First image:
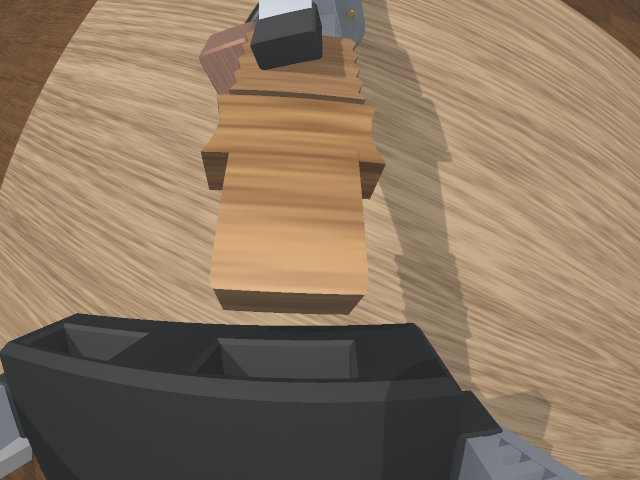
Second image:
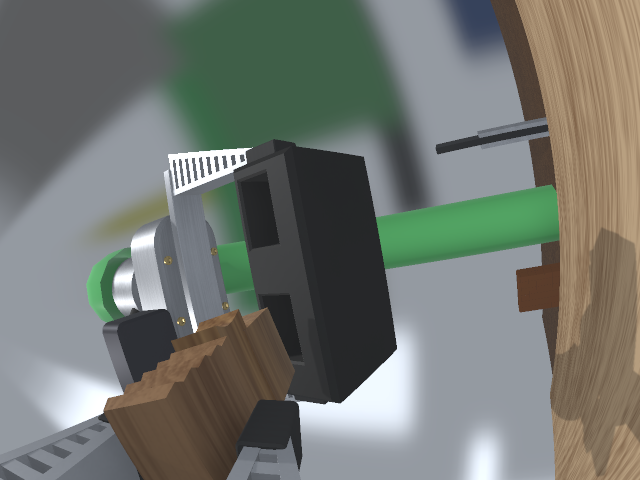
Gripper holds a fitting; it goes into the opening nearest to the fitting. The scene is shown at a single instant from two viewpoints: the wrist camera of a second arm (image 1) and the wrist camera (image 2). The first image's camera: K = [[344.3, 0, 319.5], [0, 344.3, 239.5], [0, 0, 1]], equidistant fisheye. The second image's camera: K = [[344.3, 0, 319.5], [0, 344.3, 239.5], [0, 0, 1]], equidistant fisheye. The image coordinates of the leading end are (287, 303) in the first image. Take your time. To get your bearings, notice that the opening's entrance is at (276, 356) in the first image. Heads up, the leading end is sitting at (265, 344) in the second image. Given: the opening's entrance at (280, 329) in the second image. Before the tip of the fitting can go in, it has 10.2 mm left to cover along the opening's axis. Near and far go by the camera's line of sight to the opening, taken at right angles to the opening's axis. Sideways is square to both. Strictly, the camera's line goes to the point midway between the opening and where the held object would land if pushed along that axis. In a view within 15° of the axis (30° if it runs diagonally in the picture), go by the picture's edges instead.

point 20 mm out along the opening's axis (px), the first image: (270, 250)
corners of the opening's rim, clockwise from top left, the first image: (219, 339), (349, 341), (352, 375), (192, 369)
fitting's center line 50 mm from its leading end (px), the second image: (220, 408)
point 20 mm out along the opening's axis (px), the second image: (244, 347)
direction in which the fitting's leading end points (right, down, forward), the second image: [0.07, -0.03, 1.00]
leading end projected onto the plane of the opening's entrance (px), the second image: (282, 335)
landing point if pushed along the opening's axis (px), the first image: (290, 356)
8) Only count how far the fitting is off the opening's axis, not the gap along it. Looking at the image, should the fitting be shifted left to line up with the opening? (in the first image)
Yes
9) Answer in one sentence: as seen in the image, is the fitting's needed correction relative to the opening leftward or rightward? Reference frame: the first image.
Its needed correction is leftward.
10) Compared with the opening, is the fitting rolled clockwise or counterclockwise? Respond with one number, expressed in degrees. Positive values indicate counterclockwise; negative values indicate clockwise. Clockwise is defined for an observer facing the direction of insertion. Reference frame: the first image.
+11
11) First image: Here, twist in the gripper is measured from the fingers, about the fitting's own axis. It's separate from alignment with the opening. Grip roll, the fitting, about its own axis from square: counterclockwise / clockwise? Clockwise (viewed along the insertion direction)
counterclockwise
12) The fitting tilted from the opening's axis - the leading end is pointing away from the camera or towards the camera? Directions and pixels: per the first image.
towards
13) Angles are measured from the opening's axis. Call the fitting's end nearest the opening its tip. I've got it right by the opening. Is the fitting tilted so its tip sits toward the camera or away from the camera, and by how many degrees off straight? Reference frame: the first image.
Tip toward the camera, 31°
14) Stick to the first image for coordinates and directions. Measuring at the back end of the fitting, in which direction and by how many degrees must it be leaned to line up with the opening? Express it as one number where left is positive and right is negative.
+5°
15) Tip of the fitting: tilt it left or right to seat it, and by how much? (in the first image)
Right by 5°
